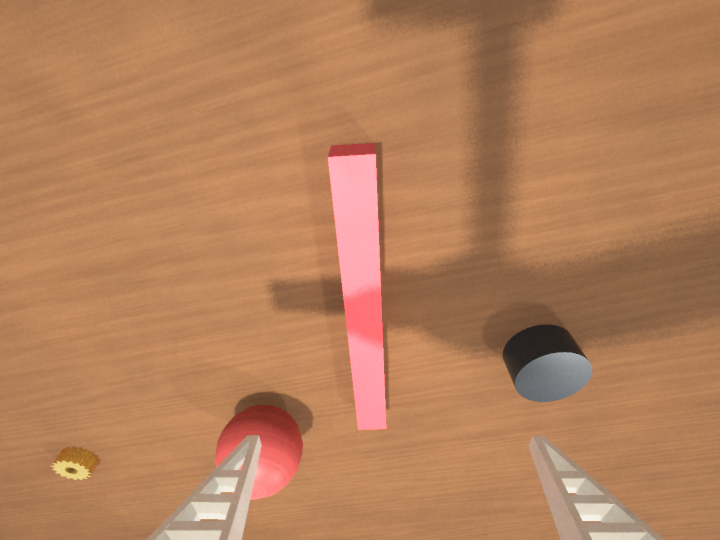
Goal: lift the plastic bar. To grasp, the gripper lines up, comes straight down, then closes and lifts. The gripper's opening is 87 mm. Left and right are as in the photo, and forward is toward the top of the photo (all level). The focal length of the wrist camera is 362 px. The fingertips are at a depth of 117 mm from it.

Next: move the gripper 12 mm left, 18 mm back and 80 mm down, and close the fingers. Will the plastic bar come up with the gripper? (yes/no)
yes

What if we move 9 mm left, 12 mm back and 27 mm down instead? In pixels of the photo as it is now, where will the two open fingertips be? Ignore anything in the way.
[257, 393] and [473, 393]

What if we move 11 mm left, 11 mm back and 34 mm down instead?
[258, 379] and [466, 379]
